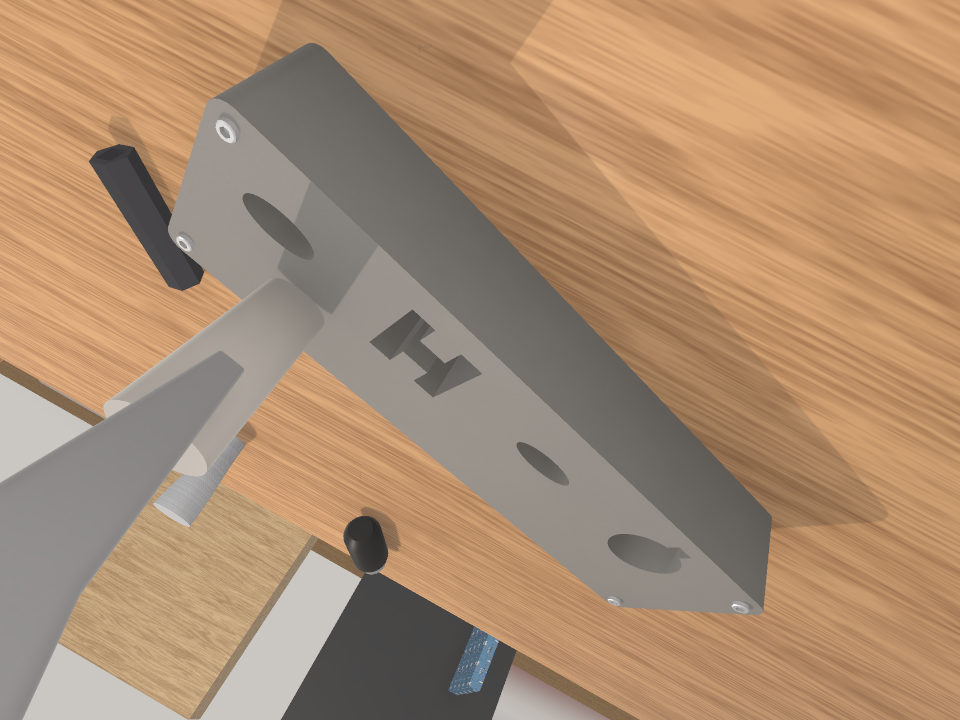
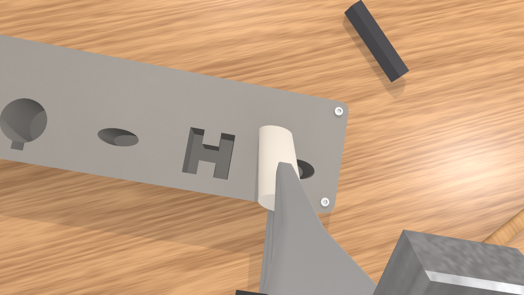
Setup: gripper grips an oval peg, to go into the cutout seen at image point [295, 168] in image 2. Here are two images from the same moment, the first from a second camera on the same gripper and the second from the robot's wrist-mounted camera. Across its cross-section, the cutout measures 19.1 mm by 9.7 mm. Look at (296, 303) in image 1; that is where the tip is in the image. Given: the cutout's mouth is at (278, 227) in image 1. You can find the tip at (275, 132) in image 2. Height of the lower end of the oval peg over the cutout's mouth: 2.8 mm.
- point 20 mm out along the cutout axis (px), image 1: (215, 283)
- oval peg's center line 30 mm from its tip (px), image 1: (243, 354)
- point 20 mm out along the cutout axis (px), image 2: (304, 167)
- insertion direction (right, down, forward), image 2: [-0.11, 0.09, 0.99]
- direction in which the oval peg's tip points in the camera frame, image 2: [0.00, -0.45, 0.89]
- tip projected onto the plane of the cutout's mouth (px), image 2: (274, 133)
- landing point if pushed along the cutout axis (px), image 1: (303, 296)
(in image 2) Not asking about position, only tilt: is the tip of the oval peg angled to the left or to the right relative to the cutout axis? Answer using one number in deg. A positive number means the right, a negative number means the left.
+5.0
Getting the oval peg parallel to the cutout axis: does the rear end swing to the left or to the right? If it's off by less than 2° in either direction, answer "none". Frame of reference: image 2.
right
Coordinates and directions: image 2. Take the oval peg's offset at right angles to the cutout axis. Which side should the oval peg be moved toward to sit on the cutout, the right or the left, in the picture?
right
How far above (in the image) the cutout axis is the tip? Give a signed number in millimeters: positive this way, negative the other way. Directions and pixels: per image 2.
+17
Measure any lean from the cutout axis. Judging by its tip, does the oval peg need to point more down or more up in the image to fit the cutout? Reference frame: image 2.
down
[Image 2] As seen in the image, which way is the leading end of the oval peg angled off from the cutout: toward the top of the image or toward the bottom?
top
